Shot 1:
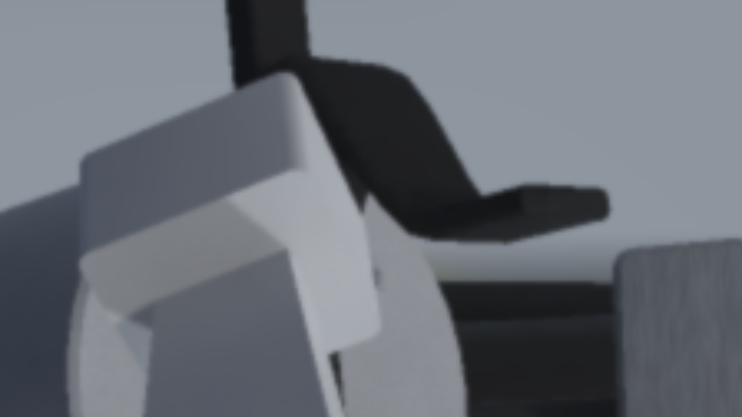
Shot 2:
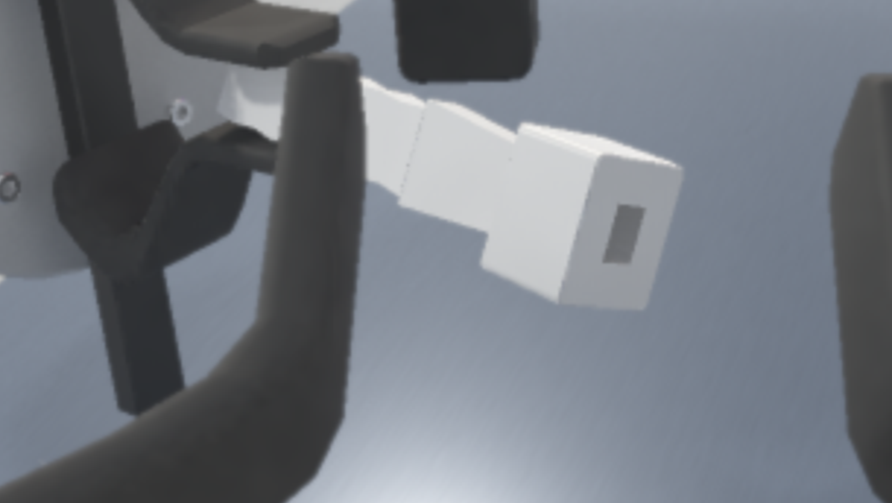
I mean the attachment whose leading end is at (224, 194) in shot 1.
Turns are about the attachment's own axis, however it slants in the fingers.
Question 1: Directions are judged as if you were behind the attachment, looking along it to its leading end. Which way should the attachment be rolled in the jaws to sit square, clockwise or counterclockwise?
clockwise
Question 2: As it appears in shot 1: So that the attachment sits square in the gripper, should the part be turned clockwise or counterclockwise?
clockwise
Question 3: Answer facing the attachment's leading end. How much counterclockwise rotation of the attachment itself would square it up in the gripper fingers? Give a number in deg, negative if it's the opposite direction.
27
